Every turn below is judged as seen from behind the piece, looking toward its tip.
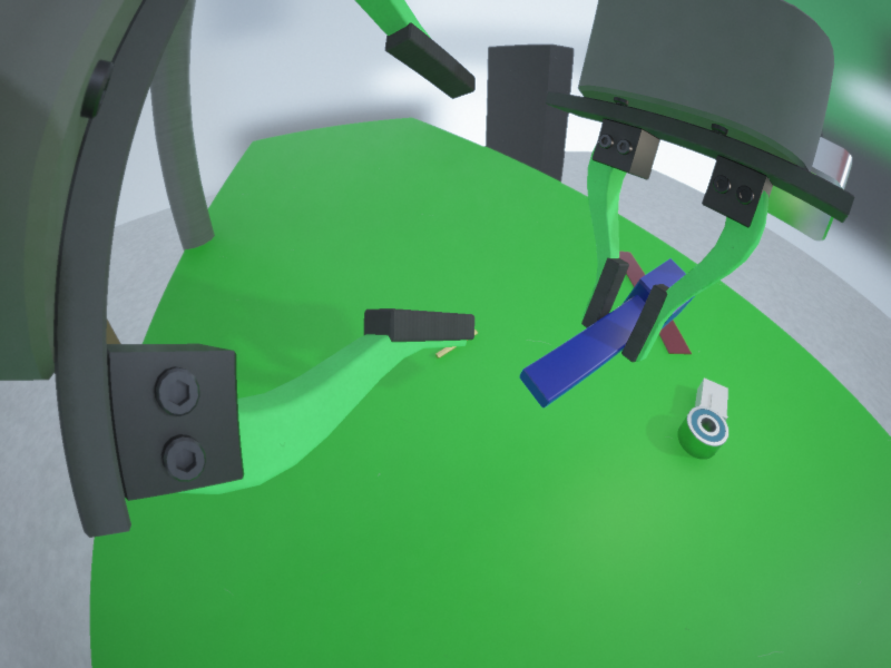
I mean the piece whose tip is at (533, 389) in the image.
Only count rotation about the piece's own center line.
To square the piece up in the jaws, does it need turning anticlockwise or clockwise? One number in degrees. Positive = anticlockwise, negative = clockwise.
-18.3
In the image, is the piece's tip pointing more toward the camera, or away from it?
toward
